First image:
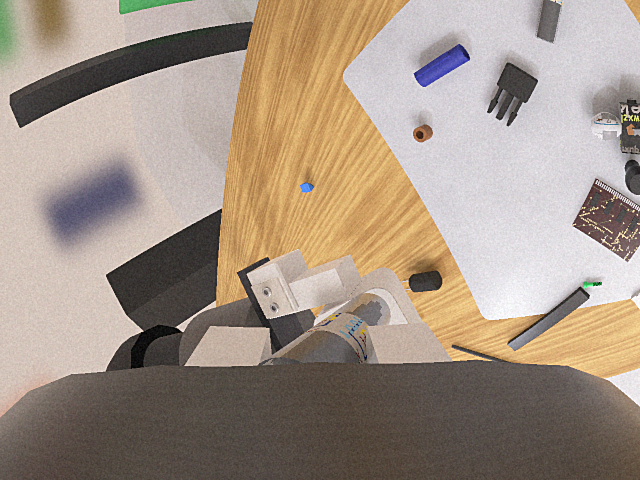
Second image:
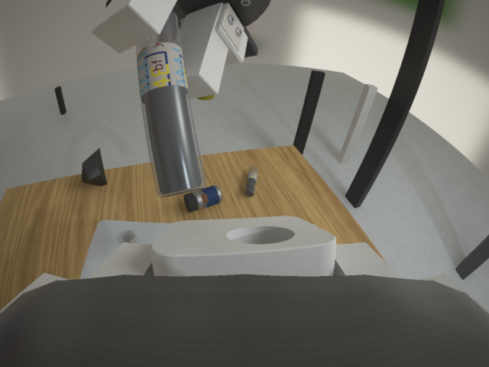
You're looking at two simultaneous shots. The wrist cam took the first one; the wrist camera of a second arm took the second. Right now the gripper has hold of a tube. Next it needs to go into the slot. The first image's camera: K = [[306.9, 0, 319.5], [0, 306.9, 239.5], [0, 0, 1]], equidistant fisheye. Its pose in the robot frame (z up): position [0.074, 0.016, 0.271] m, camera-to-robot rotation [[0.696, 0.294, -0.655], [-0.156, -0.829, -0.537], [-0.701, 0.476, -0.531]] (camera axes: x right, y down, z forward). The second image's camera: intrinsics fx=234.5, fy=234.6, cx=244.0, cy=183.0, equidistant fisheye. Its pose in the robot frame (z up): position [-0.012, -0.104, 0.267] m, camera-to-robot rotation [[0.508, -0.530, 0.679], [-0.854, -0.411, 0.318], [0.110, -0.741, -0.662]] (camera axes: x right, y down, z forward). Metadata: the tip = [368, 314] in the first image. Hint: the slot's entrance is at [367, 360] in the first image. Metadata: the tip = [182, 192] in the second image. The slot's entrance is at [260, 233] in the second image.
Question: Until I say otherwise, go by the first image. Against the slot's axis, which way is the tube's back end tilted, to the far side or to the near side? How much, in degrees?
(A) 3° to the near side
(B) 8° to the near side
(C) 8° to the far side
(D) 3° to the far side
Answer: B

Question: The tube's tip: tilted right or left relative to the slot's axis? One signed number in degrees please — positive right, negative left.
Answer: +6

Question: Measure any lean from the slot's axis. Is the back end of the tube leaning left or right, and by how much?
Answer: Left, 6°

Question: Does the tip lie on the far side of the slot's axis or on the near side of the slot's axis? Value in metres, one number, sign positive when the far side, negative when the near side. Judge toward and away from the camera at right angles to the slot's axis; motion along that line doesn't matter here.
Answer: -0.0256

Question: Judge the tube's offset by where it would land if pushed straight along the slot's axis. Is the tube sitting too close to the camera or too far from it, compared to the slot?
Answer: Too close
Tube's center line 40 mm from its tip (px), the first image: [334, 353]
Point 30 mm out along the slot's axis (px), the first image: [355, 406]
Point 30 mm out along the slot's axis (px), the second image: [257, 120]
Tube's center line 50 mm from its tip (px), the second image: [158, 51]
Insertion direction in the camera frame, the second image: [0.02, 1.00, 0.05]
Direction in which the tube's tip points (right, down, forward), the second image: [0.21, 0.98, 0.06]
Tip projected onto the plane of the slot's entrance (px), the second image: [184, 225]
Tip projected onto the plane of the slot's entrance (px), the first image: [371, 304]
